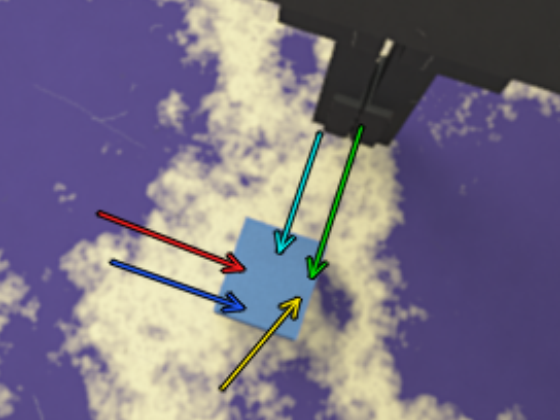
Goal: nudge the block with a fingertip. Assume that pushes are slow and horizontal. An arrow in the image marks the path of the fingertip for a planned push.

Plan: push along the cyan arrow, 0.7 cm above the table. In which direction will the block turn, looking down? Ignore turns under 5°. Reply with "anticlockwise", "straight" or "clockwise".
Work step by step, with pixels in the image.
The push goes from [319, 133] to [279, 250].
In the image, it goes mostly down.
The center of mass is at [269, 279].
The push's line passes through the center of mass.
Pushing down, through the center of mass, slides it with almost no turn.
Answer: straight
